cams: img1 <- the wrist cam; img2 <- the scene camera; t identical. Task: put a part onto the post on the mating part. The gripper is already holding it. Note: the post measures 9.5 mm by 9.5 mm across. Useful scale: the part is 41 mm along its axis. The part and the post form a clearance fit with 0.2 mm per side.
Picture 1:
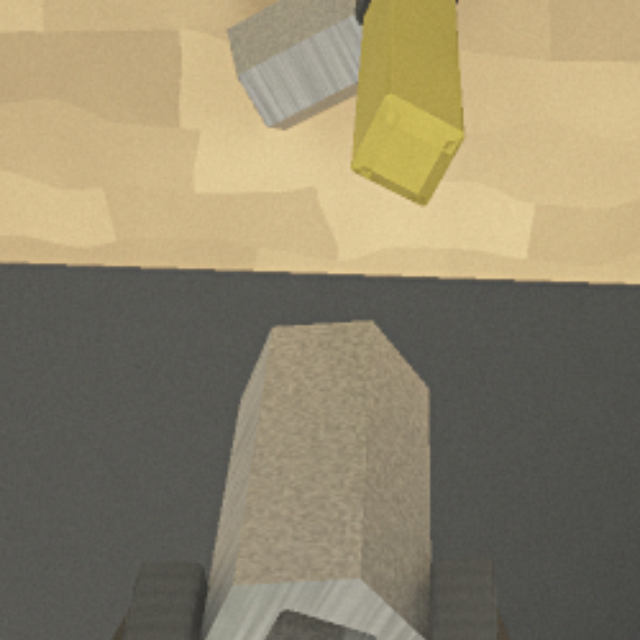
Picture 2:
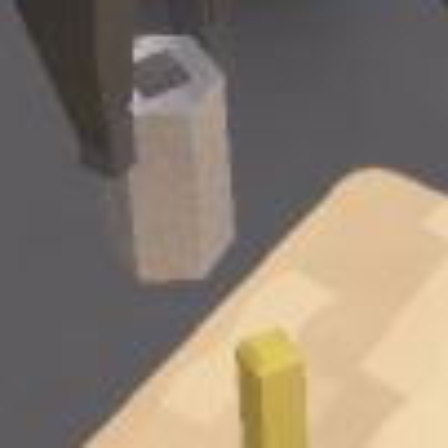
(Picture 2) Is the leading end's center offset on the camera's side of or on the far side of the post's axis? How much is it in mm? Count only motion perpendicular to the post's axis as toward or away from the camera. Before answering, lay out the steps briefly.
Picture 2: leading end at (171, 242), post at (269, 345)
Picture 1: leading end at (334, 393), post at (407, 160)
Let g be the gap along the axis, d the offset away from picture 2's camera, and s the offset to the right in picture 2
s ≈ -16.2 mm
In picture 2 it looks 20.0 mm out along the axis: 0.68 g + 0.73 d + 0.02 s = 20.0
In picture 1 it looks -8.6 mm across the axis (right is positive): -0.79 d - 0.62 s = -8.6
Solving: g = 4.6 mm, d = 23.6 mm
Final answer: 23.6 mm to the far side

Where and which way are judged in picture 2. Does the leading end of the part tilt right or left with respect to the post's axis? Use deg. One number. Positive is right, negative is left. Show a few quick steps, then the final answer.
Leading end at (171, 242)
30 mm back along its center line: (160, 122)
If it were straight, that would be at (160, 122)
The difference has a component of 0.0 px right
At about 5.69 px/mm, that's 0.0 / 5.69 = 0.0 mm
Its rear end leans asin(0.0 / 30) = 0° that way
Final answer: 0

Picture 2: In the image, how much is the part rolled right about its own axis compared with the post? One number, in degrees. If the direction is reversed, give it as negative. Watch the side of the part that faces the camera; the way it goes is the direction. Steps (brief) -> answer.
Across its leading end, its midline runs from (123, 264) to (218, 221)
Matched to the post, that would run from (122, 262) to (219, 222)
So it's rolled about 2° right
Final answer: 2
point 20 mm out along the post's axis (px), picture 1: (406, 259)
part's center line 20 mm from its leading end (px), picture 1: (325, 503)
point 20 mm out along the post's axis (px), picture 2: (264, 267)
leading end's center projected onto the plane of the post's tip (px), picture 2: (172, 258)
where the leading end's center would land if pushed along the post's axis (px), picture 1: (336, 372)
